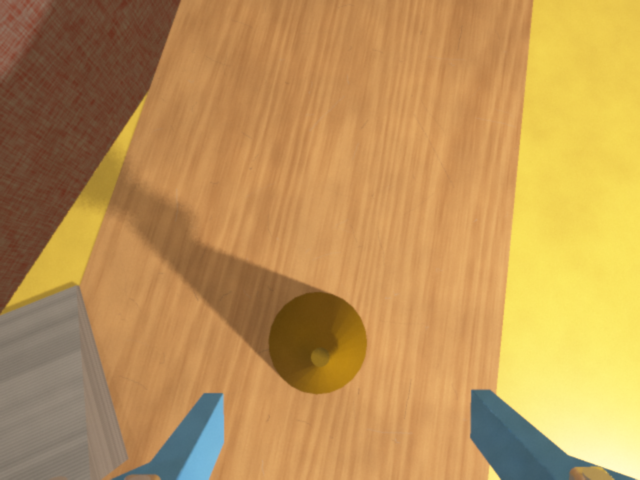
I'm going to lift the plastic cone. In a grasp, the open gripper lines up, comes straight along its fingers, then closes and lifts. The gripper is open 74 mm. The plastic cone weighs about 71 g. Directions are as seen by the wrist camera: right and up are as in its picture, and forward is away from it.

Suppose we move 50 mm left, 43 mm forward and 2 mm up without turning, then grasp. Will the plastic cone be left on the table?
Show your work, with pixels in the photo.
Open fingertips: (132, 362) and (309, 360)
Their height above the table: 57 mm
Way in: a finger hits the plastic cone at (320, 366).
Answer: Yes.
